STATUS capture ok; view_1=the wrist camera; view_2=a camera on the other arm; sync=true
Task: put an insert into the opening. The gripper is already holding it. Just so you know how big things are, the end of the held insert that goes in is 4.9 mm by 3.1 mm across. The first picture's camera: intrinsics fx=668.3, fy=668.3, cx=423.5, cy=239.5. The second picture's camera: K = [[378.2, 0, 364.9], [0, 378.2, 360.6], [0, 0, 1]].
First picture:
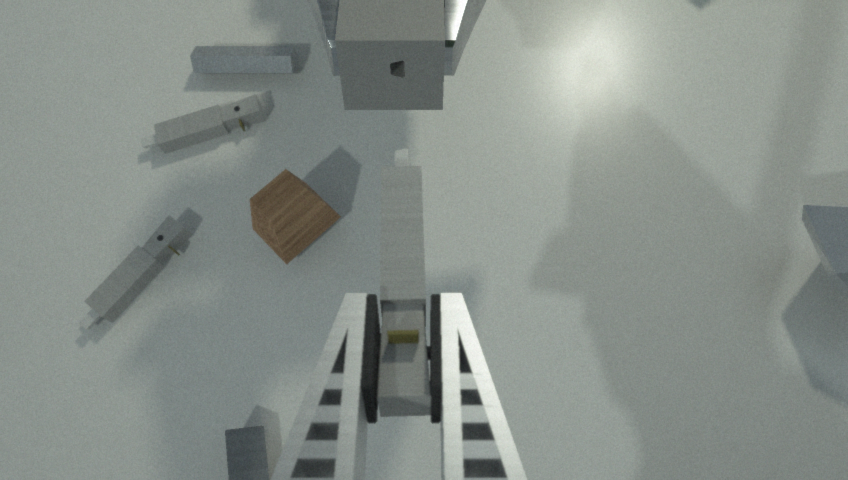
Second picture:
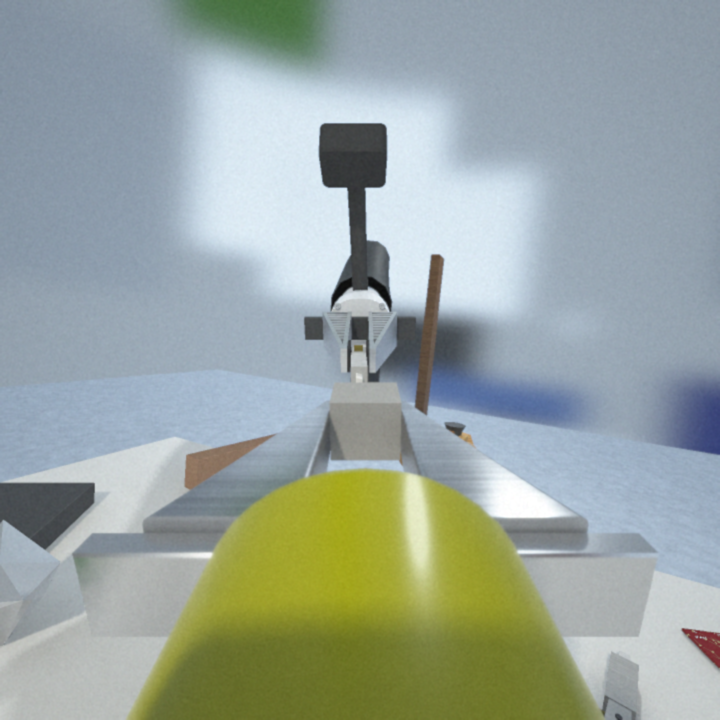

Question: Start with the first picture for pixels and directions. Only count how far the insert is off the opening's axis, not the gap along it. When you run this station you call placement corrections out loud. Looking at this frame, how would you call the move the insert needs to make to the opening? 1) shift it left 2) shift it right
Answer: 1
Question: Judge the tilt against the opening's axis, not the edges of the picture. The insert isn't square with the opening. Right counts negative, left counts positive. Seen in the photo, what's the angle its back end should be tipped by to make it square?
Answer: 2°
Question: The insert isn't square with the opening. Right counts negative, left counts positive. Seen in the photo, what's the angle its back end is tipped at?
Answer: -2°
